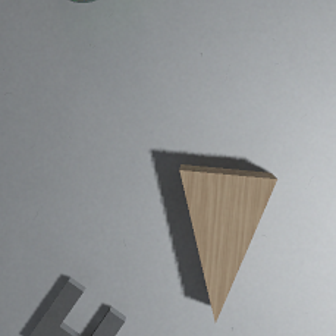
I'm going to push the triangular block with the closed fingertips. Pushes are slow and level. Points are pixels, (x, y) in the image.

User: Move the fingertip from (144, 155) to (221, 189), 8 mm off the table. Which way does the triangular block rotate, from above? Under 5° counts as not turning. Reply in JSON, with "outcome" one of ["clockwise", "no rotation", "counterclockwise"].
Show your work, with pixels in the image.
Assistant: In the image, it goes mostly right.
The center of mass is at (223, 219).
The push's line passes above the center of mass.
Pushing right, above the center of mass, turns it clockwise.
Answer: {"outcome": "clockwise"}
